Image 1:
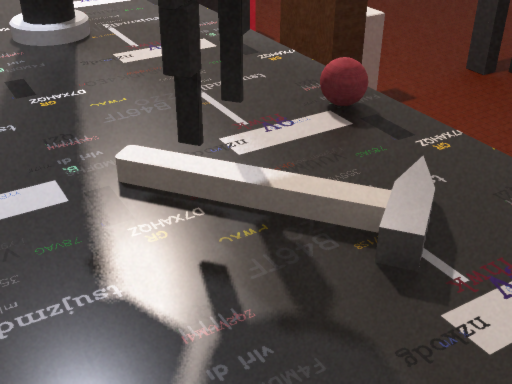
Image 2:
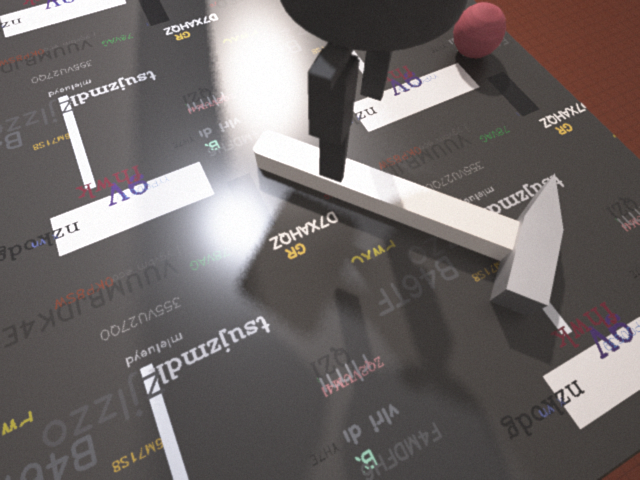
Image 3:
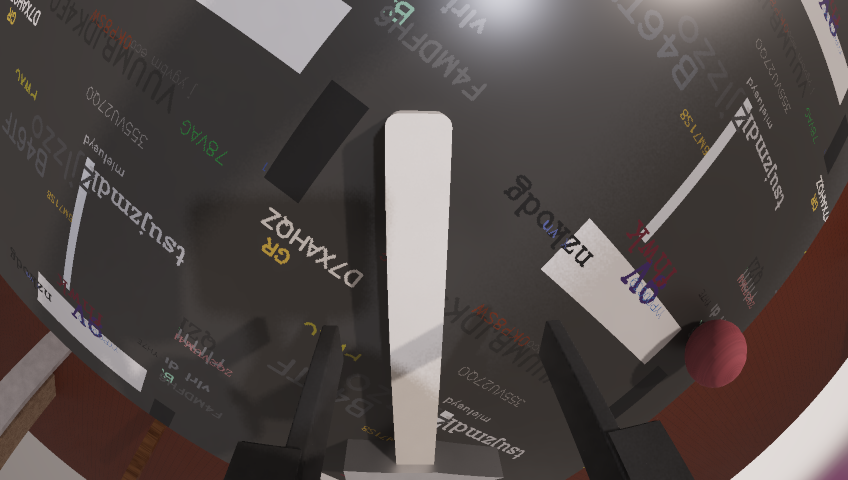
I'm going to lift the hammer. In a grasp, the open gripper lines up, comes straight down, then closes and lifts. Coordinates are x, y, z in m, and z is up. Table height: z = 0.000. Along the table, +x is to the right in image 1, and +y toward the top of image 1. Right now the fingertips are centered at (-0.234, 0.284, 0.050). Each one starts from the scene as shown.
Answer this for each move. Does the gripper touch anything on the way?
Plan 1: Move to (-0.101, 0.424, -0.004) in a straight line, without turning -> Yes
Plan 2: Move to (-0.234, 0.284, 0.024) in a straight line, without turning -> No
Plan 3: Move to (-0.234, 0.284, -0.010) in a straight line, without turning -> Yes
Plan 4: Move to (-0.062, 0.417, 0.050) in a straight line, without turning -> No
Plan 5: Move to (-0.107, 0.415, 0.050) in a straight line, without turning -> No
